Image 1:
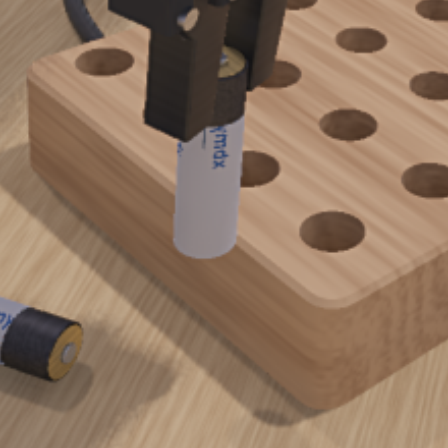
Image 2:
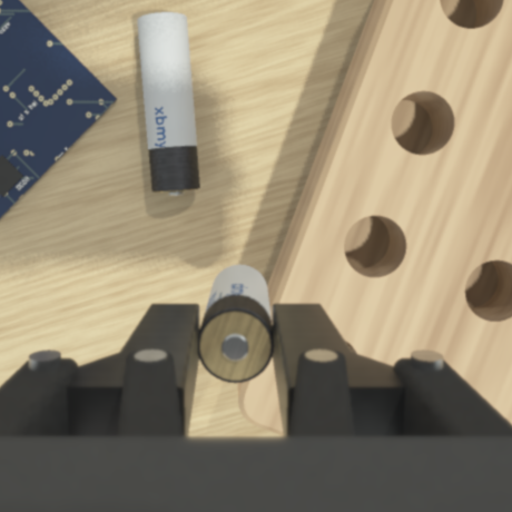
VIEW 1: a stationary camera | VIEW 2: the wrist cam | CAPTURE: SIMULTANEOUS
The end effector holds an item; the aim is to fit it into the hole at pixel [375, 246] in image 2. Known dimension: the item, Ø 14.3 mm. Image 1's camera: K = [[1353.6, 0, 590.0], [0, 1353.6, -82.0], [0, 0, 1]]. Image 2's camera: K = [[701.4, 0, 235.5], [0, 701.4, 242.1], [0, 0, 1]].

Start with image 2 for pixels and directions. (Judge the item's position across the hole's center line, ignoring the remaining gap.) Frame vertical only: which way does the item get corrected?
Toward the top

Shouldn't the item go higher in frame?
Yes

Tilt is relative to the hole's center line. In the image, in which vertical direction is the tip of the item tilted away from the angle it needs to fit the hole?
Up

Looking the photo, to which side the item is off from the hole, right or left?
Left
